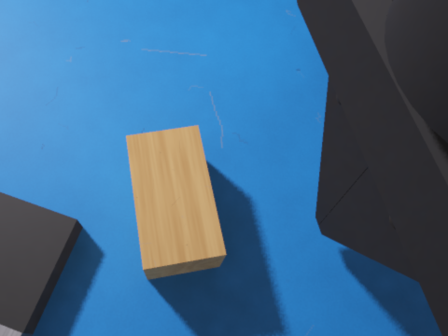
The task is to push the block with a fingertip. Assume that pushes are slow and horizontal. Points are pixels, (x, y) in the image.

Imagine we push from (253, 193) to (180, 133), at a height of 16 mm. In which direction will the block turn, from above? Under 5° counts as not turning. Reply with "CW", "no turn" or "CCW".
CCW
